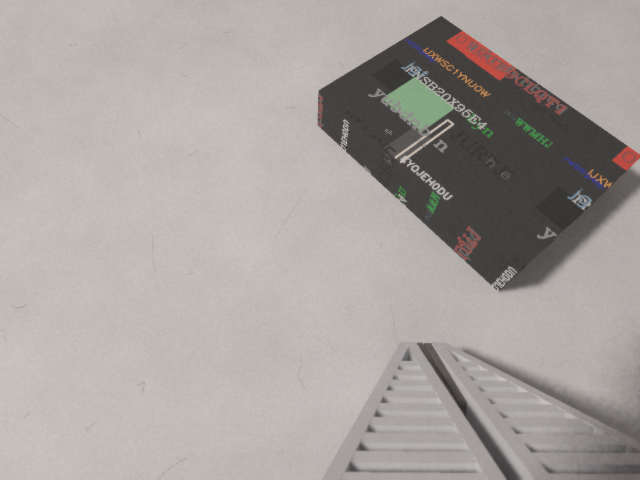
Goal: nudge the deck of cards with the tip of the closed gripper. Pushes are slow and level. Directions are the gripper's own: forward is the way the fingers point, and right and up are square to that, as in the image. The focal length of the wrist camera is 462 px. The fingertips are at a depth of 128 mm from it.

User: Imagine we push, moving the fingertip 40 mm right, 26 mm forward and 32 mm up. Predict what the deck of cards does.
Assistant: It slides, and turns counterclockwise by about 20° (seen from above).
